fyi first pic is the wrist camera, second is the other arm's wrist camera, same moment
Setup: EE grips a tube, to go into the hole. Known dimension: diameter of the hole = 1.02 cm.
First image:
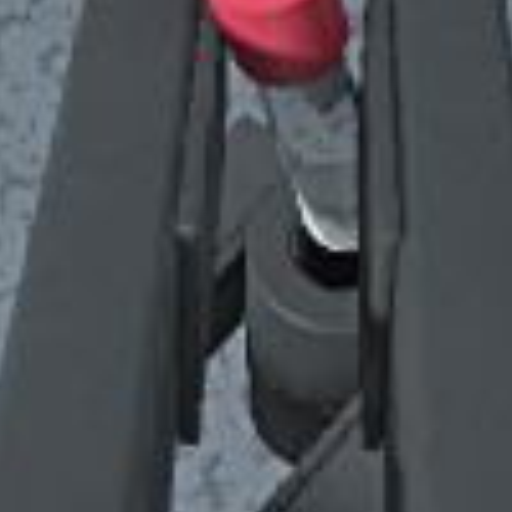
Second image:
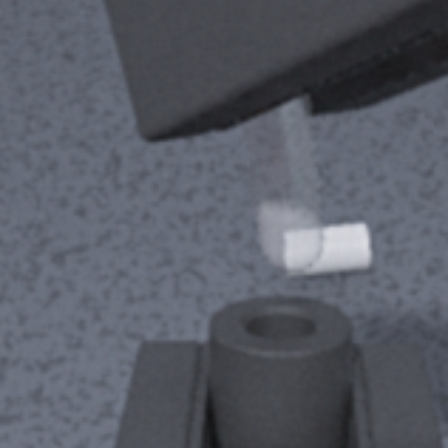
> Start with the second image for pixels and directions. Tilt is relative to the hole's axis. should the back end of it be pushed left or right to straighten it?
right
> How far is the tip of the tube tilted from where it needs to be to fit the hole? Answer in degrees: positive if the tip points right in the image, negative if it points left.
+8°
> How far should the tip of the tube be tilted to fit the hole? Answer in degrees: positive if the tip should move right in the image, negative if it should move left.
-8°
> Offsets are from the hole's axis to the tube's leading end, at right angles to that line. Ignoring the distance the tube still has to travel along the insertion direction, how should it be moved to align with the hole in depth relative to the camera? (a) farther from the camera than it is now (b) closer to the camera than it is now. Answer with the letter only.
a
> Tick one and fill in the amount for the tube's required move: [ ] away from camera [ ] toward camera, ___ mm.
Away from camera, 1.3 mm
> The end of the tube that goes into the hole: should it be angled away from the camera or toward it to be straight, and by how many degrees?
Toward the camera, 8°
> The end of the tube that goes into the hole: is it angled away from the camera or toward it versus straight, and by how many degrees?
Away from the camera, 8°
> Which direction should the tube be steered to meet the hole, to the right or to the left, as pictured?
It should be steered to the left.
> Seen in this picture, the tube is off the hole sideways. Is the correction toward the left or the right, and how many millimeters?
Toward the left, 2.0 mm
